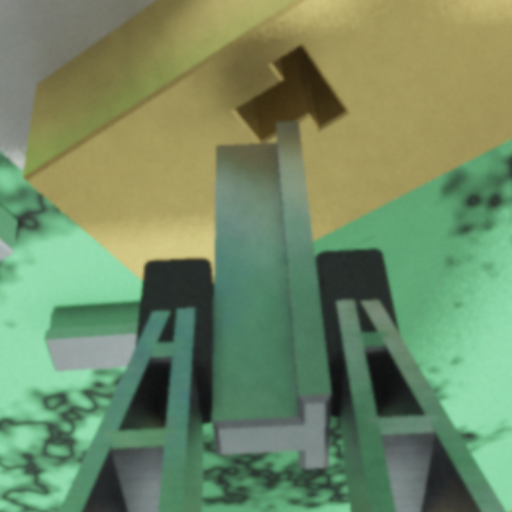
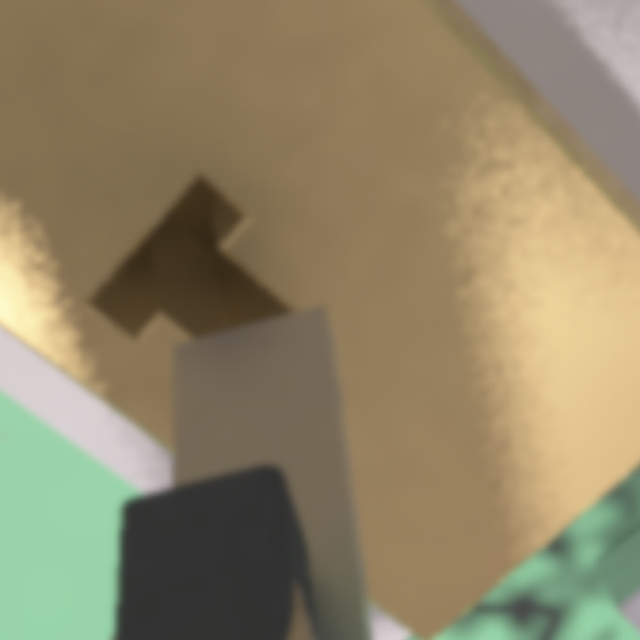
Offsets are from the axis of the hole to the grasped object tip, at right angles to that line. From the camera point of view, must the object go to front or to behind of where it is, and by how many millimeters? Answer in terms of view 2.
To front, 6.2 mm
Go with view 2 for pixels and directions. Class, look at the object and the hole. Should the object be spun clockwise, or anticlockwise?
anticlockwise
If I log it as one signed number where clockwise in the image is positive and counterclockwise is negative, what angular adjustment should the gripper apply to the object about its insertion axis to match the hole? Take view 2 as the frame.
-31°
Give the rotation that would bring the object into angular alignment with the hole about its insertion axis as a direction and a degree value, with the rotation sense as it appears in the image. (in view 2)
anticlockwise 31 deg
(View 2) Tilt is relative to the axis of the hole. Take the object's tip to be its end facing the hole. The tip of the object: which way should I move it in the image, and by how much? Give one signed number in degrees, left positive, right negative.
5°
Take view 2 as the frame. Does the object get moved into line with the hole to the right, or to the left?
left
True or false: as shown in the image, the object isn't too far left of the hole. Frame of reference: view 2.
True
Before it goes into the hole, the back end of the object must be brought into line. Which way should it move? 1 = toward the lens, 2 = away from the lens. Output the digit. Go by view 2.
1
